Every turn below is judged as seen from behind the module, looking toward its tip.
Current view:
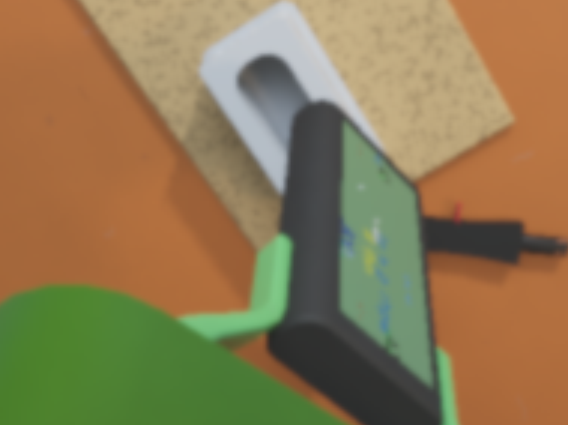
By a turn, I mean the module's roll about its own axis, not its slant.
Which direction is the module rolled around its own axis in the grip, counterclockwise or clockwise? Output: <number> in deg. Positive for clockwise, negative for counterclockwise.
6

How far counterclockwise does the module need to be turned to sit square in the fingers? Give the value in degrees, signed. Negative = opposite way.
6
